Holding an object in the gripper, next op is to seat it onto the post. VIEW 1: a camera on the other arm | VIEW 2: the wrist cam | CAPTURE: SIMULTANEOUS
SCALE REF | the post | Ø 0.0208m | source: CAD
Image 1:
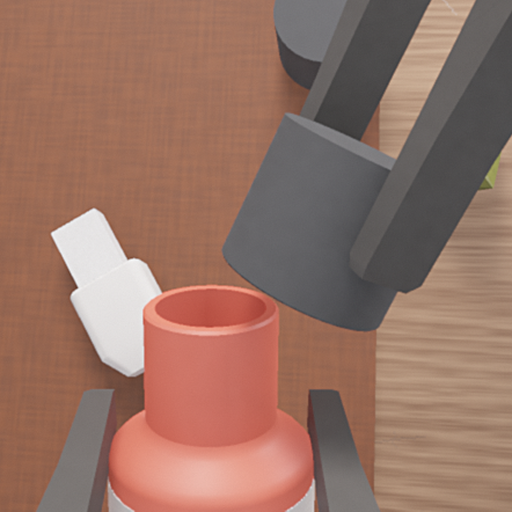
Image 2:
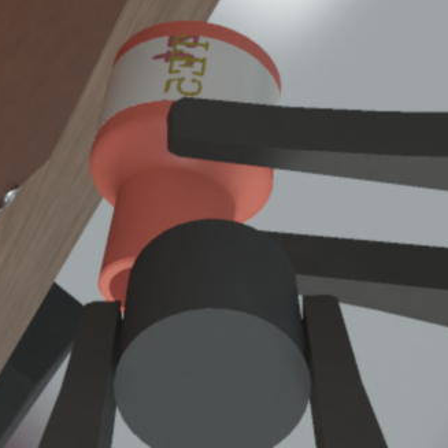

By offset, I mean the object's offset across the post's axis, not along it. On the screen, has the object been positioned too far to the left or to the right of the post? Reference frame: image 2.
It has been positioned too far to the right.
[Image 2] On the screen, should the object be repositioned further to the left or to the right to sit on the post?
It should be repositioned further to the left.
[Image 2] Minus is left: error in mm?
7.7 mm
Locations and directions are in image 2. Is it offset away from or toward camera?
Toward
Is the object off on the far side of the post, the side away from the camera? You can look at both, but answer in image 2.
No
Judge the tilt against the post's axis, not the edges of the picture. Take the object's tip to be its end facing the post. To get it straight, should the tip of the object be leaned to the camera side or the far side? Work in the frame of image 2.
Lean it 24° to the camera side.
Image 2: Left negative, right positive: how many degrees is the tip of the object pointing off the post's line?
-4°
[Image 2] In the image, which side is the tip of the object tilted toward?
Left
